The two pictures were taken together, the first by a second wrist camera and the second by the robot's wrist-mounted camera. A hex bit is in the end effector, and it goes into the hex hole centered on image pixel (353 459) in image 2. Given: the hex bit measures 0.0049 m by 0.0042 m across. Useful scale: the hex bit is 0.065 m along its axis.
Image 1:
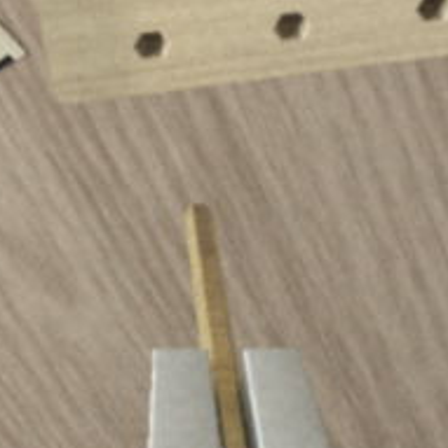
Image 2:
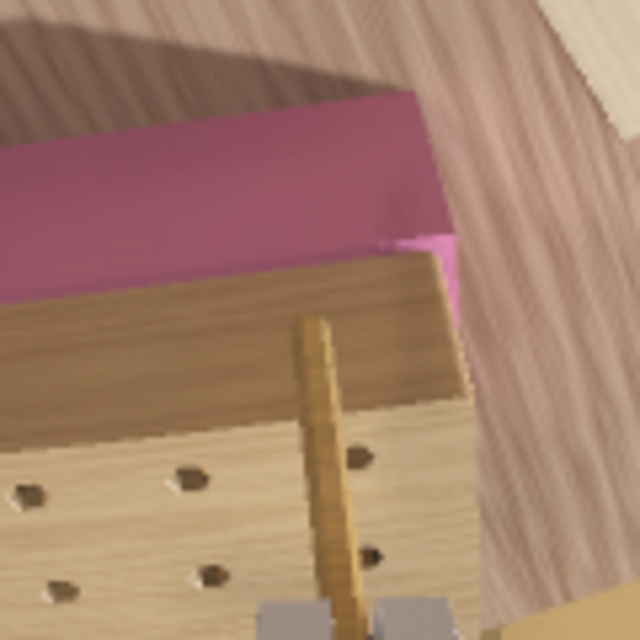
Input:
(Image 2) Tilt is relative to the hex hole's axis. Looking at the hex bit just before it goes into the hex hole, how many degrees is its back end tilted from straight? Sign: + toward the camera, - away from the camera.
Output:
-7°

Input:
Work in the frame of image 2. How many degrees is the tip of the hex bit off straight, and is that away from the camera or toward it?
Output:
7°, toward the camera

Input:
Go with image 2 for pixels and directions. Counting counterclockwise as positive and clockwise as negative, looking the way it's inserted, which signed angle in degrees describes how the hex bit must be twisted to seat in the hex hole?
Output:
9°

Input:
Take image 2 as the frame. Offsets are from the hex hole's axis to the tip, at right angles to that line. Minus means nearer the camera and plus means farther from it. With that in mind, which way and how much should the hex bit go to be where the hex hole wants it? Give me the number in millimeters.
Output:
+31 mm

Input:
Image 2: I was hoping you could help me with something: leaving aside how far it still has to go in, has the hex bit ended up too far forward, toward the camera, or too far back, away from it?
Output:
forward

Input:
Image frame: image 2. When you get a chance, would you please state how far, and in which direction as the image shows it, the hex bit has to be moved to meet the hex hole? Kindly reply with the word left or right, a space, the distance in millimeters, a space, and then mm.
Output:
right 3 mm

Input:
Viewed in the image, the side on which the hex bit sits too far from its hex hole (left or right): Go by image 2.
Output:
Left
